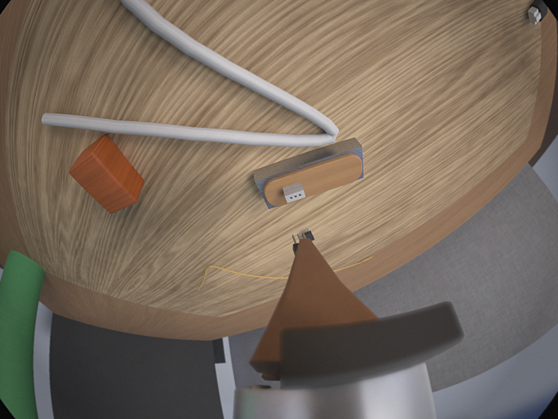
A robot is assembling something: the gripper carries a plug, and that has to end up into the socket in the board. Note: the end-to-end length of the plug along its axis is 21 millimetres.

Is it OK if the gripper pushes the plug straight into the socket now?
No. Tilt the plug's rear end 5° to the left and 5° further from the camera, pivoting on its leading end. Roll it 18° anticlockwise, as seen from its rear end. Shift the plug 4.1 mm to the right. Then push it straight in.
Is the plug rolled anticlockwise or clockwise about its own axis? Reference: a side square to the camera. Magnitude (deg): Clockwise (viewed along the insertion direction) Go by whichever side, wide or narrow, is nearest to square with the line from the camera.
Hard to tell from this view: probably between 37° clockwise and 8° clockwise. I'd look again from closer, or from another side.
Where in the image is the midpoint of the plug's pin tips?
[298, 234]
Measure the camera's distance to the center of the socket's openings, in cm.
11.5 cm
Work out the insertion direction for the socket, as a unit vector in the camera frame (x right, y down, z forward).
[-0.15, -0.69, 0.71]
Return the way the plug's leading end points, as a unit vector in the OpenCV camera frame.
[-0.20, -0.60, 0.77]
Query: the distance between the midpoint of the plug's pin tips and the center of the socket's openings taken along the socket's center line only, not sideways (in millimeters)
25.2 mm
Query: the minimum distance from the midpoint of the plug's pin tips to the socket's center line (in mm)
4.1 mm
